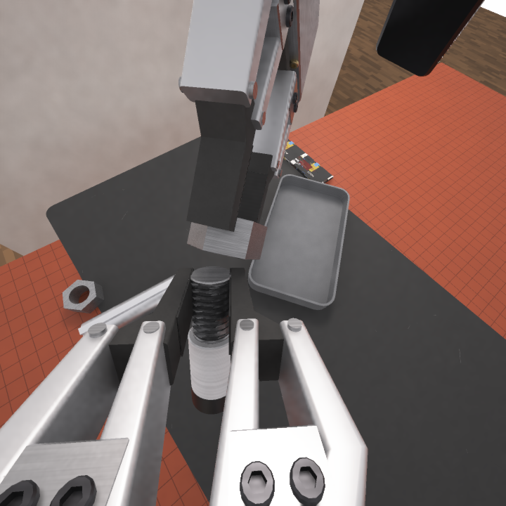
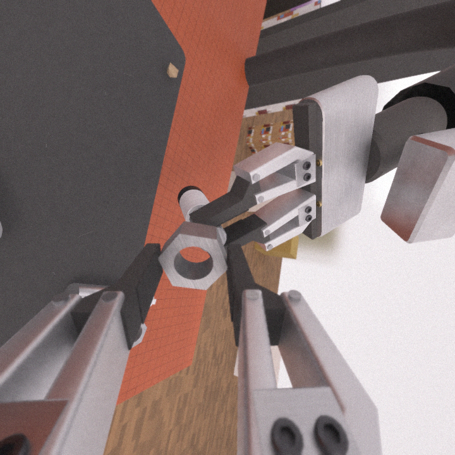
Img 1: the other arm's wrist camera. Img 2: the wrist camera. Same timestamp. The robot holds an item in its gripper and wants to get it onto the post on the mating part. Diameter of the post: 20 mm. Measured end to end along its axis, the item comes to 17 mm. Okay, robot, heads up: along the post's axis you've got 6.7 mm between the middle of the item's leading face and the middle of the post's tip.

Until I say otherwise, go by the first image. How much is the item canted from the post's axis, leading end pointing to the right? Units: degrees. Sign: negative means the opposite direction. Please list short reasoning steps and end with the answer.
Leading end at [224, 252]
10 mm back along its center line: [228, 232]
If it were straight, that would be at [224, 232]
The difference has a component of 4.7 px to the right
At about 2.05 px/mm, that's 4.7 / 2.05 = 2.3 mm
Its tail end leans asin(2.3 / 10) = 13° that way, so its leading end points to the left
Final answer: -13
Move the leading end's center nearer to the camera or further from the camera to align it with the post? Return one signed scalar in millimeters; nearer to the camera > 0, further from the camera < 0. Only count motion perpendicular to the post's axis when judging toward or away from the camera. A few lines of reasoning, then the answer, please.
The first image: leading end at [224, 252], post at [211, 273]
The second image: leading end at [196, 247], post at [213, 240]
Let g be the gap along the axis, d the offset away from the first image's camera, and s the offset to the right in the first image
s ≈ 6.2 mm
In the first image it looks 10.5 mm out along the axis: 0.92 g + 0.4 d - 0.01 s = 10.5
In the second image it looks -11.1 mm across the axis (right is positive): -1.0 d + 0.01 s = -11.1
Solving: g = 6.6 mm, d = 11.2 mm
Final answer: 11.2
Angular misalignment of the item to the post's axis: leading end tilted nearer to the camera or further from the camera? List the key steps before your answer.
If it were straight, the item would be seen about 72° from end-on
It's seen about 85° from end-on
Its tail end leans 85 - 72 = 13° further from the camera, so its leading end points nearer to the camera
Final answer: Nearer
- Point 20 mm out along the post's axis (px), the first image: [210, 231]
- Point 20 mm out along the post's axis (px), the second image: [223, 259]
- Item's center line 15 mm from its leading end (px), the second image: [194, 261]
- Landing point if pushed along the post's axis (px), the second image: [193, 241]
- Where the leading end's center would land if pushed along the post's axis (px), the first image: [224, 264]
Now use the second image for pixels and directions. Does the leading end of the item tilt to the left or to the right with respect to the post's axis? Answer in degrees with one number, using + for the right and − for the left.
13
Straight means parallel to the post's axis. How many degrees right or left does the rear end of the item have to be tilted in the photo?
13° right.
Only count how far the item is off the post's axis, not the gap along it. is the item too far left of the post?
yes
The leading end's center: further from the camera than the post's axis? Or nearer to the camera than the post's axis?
Nearer
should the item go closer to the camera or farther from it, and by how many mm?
farther from the camera, 5.5 mm
